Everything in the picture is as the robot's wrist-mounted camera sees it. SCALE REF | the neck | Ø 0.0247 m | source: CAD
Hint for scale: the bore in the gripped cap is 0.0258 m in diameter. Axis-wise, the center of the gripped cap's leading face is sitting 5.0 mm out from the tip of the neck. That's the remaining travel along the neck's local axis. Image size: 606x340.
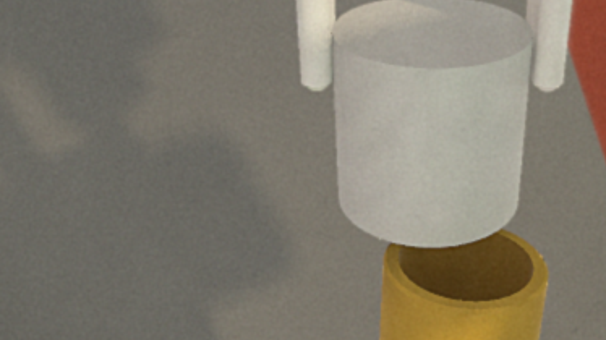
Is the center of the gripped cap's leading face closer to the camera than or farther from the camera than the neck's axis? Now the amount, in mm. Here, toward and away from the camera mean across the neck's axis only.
10.3 mm farther
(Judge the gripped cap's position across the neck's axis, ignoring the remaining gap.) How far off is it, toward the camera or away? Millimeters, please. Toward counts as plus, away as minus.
-10.3 mm
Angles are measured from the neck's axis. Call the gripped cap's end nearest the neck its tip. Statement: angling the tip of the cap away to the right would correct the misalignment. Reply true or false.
false
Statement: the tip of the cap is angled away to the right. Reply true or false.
true
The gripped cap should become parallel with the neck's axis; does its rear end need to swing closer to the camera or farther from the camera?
farther
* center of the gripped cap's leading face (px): [428, 194]
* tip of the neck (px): [465, 260]
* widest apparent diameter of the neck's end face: 159 px
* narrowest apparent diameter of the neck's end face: 87 px
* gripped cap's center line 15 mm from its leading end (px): [430, 110]
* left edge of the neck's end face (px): [387, 253]
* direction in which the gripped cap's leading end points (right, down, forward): [0.00, 0.88, 0.48]
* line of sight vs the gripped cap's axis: 57 degrees
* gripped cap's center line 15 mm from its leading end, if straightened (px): [434, 107]
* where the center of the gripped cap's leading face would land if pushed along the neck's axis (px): [426, 222]
